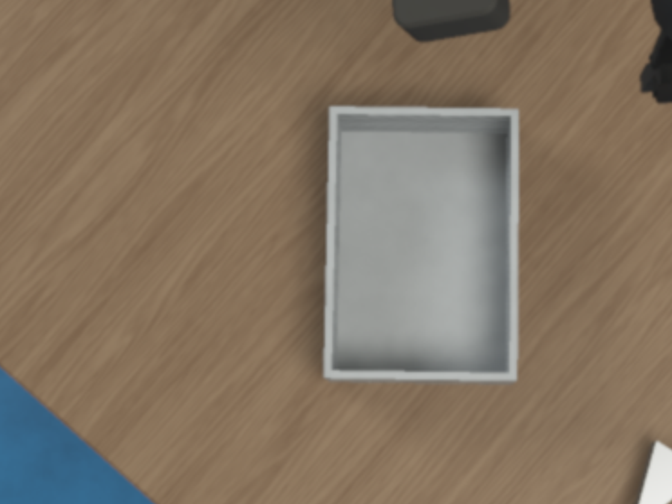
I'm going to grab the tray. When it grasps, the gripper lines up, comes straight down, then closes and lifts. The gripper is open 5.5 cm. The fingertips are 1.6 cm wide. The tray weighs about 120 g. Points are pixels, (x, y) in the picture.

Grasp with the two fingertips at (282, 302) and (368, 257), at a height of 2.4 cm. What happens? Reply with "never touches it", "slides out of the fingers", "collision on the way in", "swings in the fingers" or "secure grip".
secure grip
